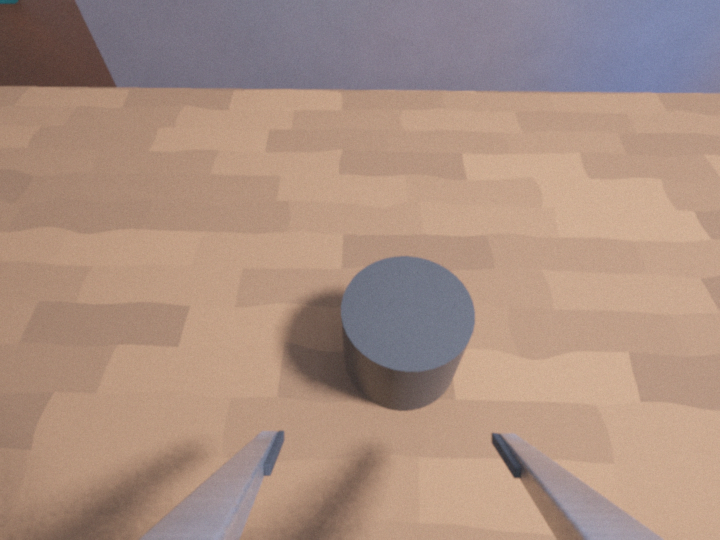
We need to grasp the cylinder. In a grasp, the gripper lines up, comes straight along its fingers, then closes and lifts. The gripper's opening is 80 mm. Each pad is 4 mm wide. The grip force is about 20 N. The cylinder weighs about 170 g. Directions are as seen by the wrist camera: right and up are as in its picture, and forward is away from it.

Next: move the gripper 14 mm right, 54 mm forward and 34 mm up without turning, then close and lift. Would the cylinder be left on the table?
No.

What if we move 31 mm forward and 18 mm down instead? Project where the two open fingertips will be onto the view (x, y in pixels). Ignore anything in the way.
(296, 450) and (471, 452)

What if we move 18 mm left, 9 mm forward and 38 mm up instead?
(243, 334) and (439, 336)

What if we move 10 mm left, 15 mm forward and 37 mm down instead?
(267, 509) and (457, 512)

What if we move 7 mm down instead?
(284, 454) and (491, 456)

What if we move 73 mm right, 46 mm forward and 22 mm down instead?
(449, 445) and (612, 447)

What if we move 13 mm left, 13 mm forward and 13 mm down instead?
(259, 453) and (451, 455)

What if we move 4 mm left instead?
(273, 435) and (479, 437)

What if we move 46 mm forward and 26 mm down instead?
(300, 452) and (463, 453)
